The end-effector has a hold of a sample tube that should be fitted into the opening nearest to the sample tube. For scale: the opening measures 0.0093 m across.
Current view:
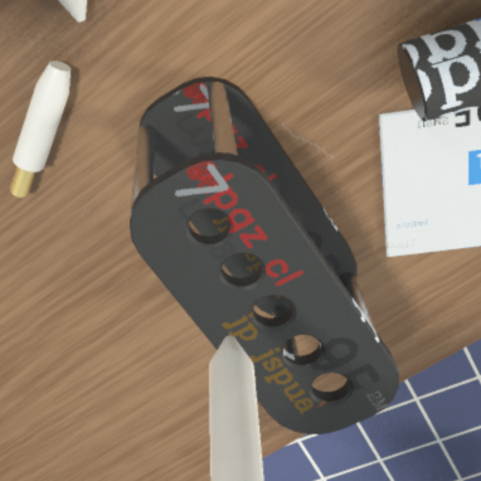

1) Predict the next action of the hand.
Swing the sample tube's tail end 2° right, pivoting on its leading end. Move the sample tube 4 mm right. Then push it straight in.
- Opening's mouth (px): (242,271)
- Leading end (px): (229,339)
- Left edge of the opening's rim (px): (221,273)
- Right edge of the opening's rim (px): (262,269)
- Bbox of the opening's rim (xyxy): [221, 255, 262, 288]
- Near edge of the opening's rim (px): (240,255)
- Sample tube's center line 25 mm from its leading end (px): (235,442)
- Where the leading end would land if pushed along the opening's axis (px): (222,274)
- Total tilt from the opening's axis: 2°
